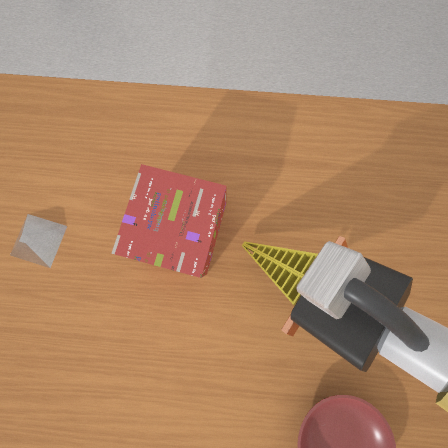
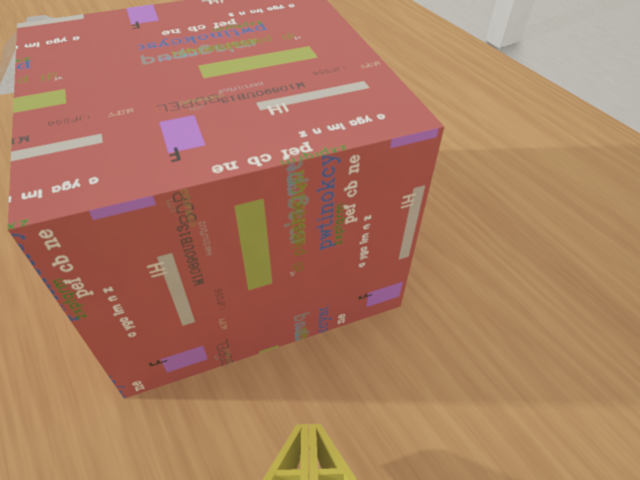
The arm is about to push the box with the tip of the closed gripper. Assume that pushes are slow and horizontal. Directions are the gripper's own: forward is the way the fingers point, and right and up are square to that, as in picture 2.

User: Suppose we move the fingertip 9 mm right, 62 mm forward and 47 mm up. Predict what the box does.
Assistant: It slides, and turns counterclockwise by about 30° (seen from above).
